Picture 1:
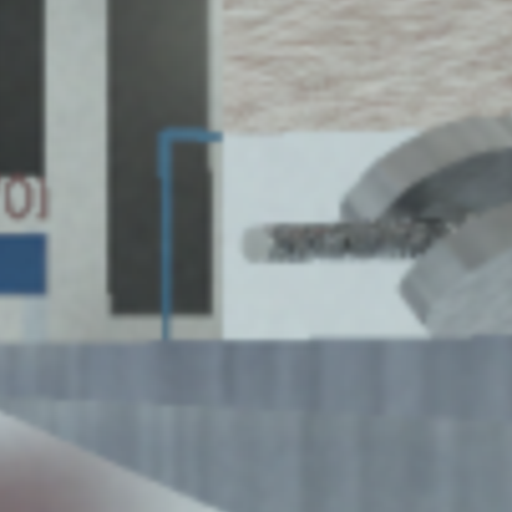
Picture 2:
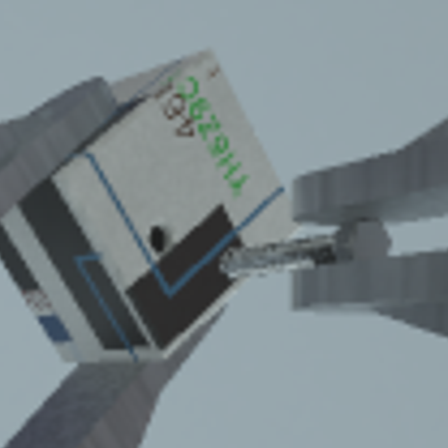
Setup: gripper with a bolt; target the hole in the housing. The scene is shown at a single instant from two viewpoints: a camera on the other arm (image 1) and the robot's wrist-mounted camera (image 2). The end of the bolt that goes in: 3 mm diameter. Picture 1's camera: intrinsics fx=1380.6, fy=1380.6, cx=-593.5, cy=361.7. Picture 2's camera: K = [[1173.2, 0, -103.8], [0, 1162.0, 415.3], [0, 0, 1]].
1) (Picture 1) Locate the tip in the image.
[255, 244]
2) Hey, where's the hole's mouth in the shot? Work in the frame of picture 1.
[146, 193]
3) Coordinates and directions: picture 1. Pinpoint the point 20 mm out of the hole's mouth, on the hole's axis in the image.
[366, 201]
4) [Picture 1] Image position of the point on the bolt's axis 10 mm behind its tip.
[369, 240]
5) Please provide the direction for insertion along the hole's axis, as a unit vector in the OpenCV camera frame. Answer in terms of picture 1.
[-0.97, 0.00, -0.25]
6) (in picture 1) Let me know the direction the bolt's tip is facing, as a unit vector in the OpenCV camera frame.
[-0.98, 0.05, -0.20]
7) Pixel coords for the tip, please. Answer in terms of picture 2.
[231, 264]
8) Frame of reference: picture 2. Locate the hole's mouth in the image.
[163, 238]
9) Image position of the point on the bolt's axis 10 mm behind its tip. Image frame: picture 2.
[303, 253]
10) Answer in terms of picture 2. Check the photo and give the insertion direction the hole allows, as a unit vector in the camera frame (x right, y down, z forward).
[-0.47, -0.03, 0.88]
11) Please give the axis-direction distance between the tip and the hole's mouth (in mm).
9
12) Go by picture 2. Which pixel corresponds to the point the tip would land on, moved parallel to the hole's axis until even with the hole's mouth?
[173, 271]
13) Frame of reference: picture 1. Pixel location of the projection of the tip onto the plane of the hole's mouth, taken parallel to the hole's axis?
[156, 242]
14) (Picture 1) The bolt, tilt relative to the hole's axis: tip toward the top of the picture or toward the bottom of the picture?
down
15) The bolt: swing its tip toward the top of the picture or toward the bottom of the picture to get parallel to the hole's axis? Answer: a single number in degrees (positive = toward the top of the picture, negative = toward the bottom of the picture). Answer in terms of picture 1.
+3
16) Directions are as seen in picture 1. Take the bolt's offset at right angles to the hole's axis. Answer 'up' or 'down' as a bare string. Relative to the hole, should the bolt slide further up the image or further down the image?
up
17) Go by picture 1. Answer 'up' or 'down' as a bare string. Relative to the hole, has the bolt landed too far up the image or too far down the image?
down
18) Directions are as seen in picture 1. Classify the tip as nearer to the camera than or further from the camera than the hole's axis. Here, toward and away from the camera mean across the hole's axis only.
nearer
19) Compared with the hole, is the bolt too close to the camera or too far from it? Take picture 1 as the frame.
Too close
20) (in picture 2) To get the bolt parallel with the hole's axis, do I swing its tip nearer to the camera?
yes
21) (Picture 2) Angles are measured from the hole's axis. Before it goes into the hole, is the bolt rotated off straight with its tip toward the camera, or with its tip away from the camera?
It's rotated with its tip away from the camera.
